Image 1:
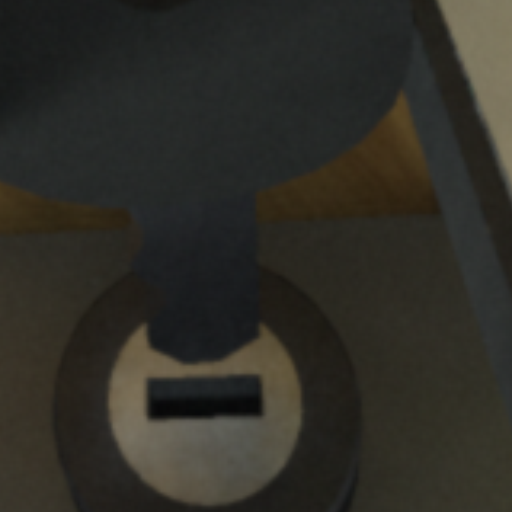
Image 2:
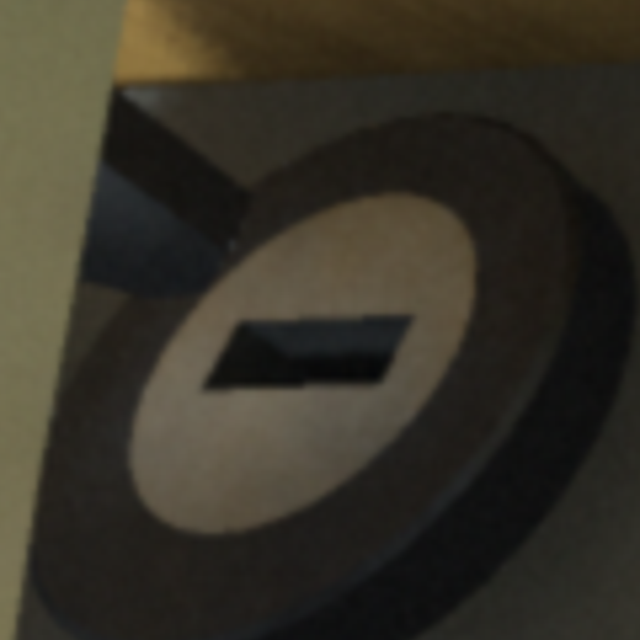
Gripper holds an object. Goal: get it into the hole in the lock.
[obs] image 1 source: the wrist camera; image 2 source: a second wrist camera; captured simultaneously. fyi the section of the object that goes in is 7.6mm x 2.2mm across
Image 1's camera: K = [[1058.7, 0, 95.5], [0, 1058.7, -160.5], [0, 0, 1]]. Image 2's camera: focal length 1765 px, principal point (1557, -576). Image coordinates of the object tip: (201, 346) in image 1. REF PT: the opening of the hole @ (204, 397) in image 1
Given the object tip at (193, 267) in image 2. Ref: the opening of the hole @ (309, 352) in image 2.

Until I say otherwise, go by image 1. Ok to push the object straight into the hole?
No. Twist the object 4 degrees clockwise, as seen from its tail end. Then guide it straight in.
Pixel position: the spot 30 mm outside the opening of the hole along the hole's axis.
(174, 165)
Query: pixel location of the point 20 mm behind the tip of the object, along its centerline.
(181, 183)
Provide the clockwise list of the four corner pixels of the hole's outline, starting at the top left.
(145, 378), (260, 374), (265, 416), (146, 421)
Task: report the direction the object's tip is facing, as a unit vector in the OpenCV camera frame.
[0.12, 0.75, 0.65]
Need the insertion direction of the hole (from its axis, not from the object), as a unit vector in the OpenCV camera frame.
[0.12, 0.75, 0.65]
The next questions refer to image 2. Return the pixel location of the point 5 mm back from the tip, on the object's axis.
(111, 210)
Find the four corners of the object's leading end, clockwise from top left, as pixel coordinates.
(180, 243), (235, 237), (206, 293), (150, 299)
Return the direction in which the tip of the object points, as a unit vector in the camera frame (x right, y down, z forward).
[0.12, 0.75, 0.65]
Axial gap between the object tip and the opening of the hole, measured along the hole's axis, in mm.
8.2 mm
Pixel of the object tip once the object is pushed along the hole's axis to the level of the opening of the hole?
(314, 352)
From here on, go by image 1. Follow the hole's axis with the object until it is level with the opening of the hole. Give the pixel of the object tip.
(207, 397)
